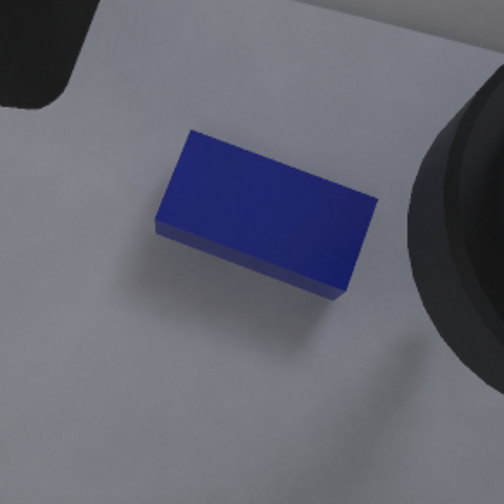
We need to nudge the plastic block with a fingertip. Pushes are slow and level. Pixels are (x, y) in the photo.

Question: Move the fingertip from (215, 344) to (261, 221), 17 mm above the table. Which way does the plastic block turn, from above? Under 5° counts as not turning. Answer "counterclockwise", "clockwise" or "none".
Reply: none

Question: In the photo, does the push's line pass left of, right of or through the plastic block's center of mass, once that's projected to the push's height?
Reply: Through it

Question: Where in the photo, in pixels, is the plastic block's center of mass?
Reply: (263, 216)

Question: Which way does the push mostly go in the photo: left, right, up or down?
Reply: up
